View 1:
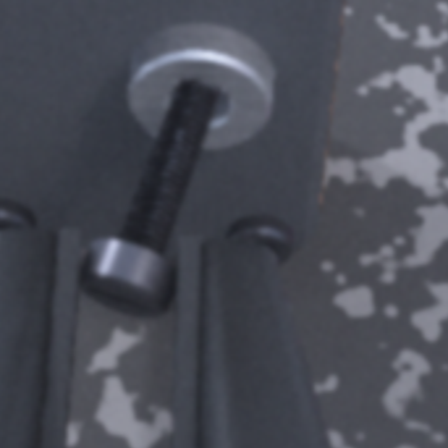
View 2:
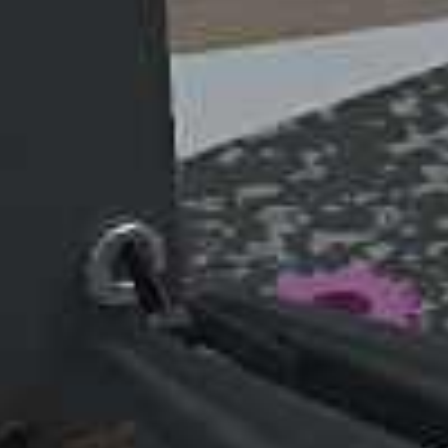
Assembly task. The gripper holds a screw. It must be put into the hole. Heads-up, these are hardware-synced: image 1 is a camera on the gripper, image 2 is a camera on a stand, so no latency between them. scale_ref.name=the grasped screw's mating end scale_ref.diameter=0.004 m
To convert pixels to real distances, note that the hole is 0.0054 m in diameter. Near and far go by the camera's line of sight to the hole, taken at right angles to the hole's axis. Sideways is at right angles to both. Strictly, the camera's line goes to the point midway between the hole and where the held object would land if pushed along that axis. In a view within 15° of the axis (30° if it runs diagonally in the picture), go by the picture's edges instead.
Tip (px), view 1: (199, 89)
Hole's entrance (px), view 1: (198, 105)
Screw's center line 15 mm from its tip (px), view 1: (139, 249)
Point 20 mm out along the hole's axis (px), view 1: (180, 297)
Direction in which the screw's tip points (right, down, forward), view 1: [0.32, -0.86, 0.38]
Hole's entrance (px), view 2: (127, 267)
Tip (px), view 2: (133, 247)
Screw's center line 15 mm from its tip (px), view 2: (164, 321)
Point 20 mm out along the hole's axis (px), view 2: (204, 327)
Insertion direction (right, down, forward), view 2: [-0.56, -0.46, 0.69]
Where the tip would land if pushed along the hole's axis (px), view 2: (126, 242)
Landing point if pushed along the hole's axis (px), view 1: (201, 74)

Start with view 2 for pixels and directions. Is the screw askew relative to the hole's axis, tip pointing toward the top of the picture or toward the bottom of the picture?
Up

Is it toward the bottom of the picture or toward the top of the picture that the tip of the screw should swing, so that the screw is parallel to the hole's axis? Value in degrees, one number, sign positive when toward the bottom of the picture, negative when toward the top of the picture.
20

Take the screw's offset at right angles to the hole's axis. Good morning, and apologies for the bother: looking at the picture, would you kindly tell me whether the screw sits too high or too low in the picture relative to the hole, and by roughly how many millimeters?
Too high, by 2.6 mm

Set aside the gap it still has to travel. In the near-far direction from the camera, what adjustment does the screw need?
Move it farther from the camera.

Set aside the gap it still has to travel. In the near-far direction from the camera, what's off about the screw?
It's too near the camera.

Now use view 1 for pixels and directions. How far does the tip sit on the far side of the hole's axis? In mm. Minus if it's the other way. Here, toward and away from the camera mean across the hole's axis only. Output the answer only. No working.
-3.9

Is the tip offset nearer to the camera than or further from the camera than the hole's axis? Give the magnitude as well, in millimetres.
Nearer, 3.9 mm
